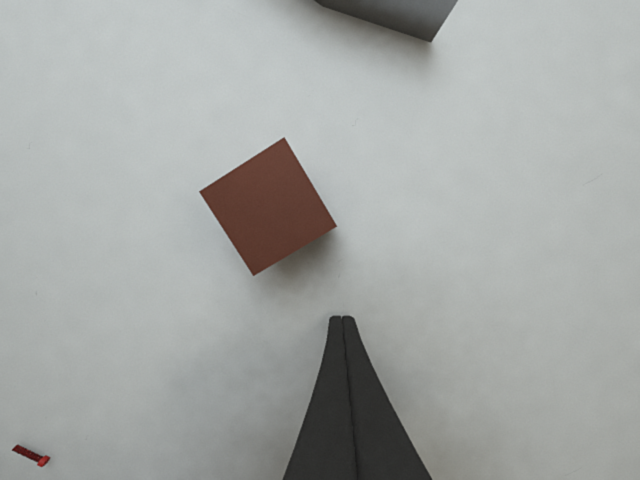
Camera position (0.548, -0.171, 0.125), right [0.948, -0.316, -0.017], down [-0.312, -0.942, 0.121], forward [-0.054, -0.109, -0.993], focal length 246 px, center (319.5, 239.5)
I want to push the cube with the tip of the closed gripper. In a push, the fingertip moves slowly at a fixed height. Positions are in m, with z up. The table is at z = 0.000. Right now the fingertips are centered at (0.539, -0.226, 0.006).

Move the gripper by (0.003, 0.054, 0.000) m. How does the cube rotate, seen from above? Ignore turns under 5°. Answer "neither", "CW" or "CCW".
CCW

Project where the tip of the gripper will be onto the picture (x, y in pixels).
(312, 215)

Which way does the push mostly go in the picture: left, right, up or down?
up

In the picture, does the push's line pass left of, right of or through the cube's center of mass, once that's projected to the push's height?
Right of it

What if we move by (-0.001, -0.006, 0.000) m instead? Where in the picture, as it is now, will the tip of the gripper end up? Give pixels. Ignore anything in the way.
(343, 328)

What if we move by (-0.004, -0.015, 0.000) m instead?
(342, 347)
